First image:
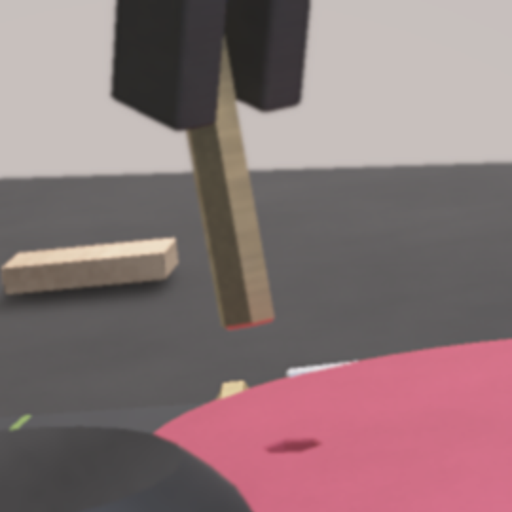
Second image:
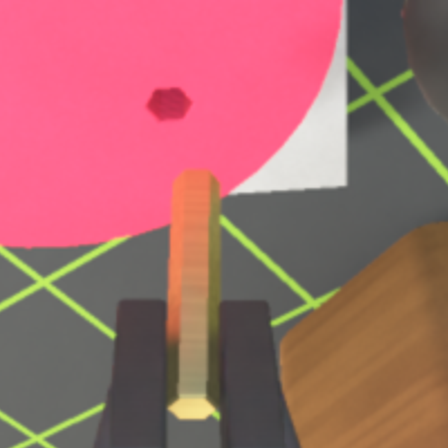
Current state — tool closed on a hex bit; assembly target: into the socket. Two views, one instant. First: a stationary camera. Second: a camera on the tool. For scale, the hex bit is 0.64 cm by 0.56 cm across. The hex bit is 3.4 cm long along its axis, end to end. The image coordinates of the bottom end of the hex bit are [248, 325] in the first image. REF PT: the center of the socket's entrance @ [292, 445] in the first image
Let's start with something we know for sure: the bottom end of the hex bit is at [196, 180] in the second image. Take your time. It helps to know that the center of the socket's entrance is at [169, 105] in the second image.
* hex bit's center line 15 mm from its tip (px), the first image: [223, 189]
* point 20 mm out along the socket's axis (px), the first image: [273, 270]
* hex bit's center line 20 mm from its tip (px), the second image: [194, 306]
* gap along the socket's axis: 14.5 mm
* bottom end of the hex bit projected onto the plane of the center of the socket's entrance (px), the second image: [196, 110]
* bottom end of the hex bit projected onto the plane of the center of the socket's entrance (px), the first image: [262, 452]
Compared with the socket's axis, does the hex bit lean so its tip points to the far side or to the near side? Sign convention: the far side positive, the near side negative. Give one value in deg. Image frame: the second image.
-8
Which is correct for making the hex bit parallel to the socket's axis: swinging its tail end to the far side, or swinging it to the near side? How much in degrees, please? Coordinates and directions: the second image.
8° to the near side
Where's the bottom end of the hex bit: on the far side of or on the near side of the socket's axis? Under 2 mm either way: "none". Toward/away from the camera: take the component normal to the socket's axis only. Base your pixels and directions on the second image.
none
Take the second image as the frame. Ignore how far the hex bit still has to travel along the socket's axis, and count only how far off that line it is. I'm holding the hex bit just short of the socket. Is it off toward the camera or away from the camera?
It's off away from the camera.
